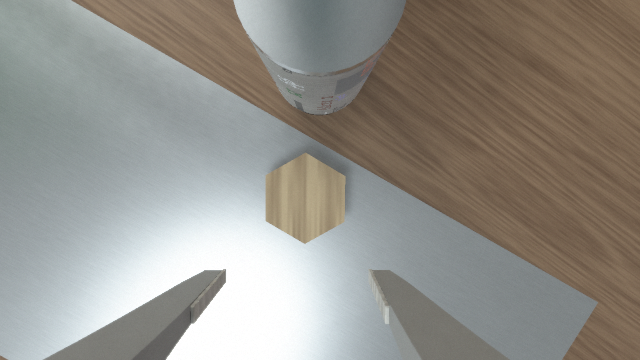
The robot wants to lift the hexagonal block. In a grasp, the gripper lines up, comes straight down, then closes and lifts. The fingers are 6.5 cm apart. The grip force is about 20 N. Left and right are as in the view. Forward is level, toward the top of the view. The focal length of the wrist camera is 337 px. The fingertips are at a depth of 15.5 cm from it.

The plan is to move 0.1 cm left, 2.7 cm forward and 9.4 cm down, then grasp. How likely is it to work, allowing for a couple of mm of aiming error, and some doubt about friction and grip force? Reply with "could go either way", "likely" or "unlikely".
likely

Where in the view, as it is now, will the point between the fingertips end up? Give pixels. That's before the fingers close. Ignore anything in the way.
(304, 195)

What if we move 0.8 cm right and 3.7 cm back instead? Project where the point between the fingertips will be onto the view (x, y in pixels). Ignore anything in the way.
(315, 352)

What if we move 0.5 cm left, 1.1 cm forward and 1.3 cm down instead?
(289, 243)

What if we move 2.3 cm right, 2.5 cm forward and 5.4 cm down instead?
(339, 204)

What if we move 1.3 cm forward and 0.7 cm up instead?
(296, 251)

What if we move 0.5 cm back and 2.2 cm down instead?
(300, 270)

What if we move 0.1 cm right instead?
(298, 275)

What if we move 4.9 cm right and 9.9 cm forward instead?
(408, 54)

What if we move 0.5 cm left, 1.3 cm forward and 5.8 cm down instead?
(294, 222)
